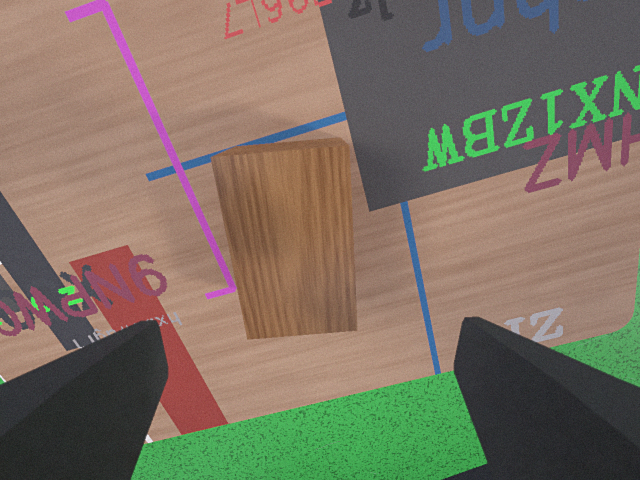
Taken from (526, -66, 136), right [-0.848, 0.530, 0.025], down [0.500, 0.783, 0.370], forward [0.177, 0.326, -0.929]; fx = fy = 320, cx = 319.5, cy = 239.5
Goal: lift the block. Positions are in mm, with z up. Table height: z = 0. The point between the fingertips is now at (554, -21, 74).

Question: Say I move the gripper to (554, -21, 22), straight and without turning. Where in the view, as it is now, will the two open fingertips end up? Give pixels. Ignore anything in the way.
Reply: (220, 256) and (402, 255)

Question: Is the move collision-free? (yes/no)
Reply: yes

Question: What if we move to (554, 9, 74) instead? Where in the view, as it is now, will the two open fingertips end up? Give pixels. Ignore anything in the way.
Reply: (241, 423) and (500, 418)

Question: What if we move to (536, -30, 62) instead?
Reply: (214, 261) and (489, 259)

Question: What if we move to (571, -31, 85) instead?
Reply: (42, 391) and (386, 386)
